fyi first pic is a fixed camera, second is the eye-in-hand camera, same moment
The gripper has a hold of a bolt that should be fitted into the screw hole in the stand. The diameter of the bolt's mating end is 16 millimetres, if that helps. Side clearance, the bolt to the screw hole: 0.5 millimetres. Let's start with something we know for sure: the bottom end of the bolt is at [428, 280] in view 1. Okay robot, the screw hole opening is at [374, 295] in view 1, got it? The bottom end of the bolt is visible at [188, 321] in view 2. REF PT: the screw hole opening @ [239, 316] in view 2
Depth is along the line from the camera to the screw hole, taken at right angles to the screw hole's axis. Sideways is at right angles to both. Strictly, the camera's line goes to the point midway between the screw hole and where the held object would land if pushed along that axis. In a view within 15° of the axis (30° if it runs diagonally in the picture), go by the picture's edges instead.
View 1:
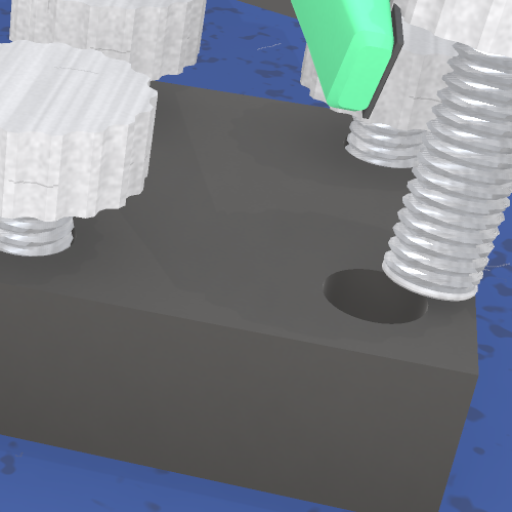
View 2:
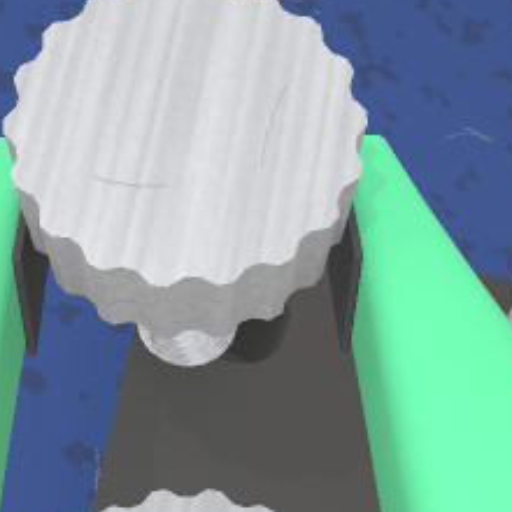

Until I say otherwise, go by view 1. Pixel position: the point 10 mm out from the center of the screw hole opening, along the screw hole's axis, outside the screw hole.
[387, 242]

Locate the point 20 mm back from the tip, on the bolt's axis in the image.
[467, 166]

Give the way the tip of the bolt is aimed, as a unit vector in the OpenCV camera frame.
[-0.17, 0.88, 0.43]

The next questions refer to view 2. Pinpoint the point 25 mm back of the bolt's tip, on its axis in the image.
[187, 251]

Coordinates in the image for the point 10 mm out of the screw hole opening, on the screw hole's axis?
[249, 285]

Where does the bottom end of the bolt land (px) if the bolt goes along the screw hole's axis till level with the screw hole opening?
[186, 328]

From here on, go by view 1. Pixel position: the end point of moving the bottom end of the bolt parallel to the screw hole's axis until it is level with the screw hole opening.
[424, 292]

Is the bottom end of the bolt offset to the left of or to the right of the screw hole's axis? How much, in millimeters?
7 mm right

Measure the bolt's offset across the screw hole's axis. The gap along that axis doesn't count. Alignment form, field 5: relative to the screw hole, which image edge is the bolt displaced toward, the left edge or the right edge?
Right edge

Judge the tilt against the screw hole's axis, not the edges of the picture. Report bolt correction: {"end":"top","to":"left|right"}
{"end":"top","to":"left"}

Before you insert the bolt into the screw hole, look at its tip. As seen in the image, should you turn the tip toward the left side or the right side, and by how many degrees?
The right side, 4 degrees

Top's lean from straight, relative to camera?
8° away from the camera.

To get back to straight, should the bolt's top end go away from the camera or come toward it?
Toward

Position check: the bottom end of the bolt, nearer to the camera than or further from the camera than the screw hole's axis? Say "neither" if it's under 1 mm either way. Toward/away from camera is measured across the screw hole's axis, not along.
further

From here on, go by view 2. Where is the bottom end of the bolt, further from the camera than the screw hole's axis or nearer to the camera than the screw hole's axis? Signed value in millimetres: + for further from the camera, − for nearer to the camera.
-5

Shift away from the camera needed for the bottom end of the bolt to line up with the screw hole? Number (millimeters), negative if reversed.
5
